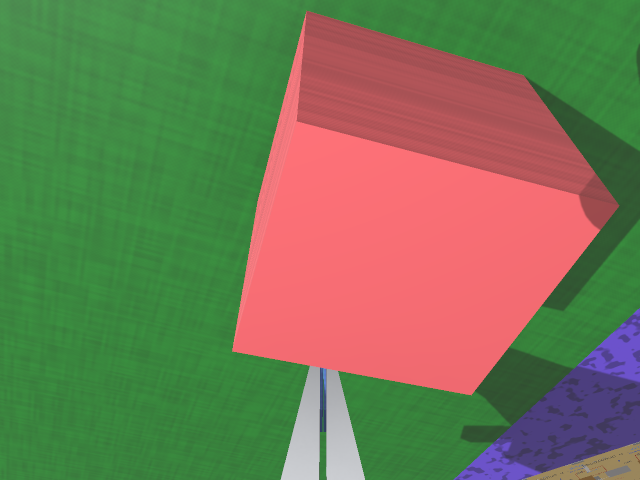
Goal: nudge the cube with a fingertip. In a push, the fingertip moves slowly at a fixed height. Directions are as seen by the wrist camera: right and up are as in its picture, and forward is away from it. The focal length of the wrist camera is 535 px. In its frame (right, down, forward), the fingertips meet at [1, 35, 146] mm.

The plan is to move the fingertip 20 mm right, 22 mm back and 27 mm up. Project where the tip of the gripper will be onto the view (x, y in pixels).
[408, 272]

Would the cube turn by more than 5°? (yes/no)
yes
